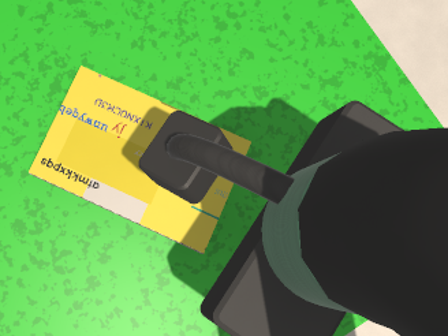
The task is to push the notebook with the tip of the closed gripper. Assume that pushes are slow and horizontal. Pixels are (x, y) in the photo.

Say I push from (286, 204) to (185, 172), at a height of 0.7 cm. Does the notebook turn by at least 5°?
No.
